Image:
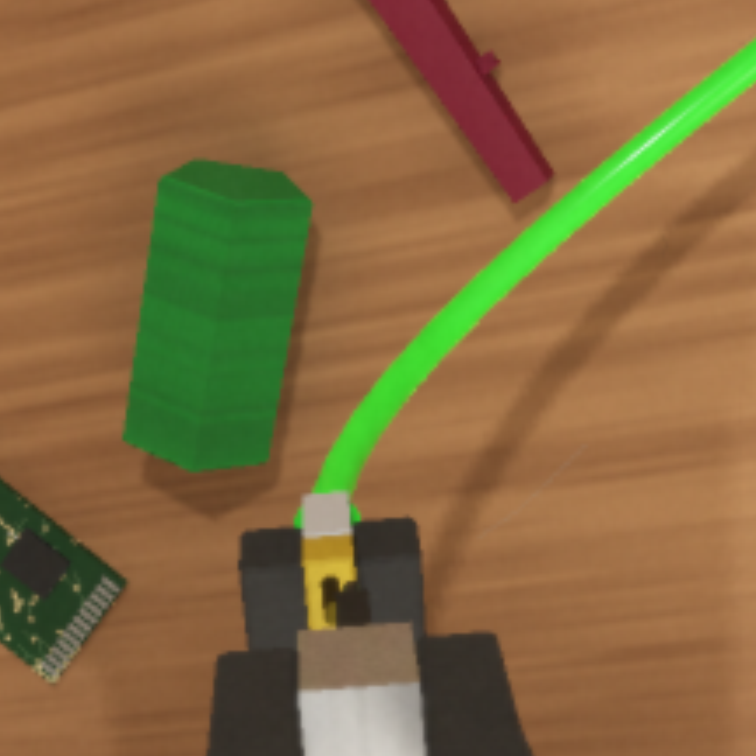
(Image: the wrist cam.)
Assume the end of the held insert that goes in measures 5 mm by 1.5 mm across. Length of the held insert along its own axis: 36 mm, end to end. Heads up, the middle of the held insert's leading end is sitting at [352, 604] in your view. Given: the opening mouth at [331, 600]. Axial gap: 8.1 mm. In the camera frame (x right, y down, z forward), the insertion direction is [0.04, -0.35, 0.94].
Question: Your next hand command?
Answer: Move the held insert 2.0 mm left and 2.4 mm to the far side. Then guide it straight in.

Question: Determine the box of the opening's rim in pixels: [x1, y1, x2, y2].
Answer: [320, 575, 342, 625]

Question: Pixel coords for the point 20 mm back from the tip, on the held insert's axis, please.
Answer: [358, 681]

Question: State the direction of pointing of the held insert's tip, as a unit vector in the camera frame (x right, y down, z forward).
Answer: [0.04, -0.34, 0.94]

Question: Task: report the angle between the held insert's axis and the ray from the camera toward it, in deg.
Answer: 19.4

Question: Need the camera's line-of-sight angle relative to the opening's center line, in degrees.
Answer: 19.8

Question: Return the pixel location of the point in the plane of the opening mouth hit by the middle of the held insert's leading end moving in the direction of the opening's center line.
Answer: [350, 576]
